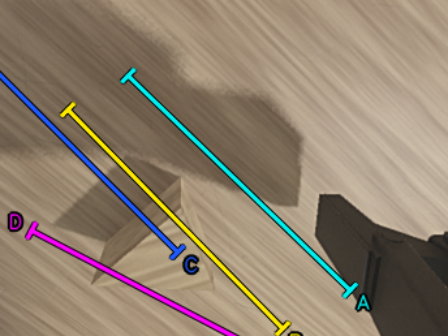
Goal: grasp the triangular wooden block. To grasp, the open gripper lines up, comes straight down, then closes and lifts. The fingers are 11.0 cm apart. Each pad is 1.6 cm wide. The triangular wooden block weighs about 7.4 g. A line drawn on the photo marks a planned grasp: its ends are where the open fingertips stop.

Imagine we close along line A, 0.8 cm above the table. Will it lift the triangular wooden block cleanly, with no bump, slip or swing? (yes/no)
no
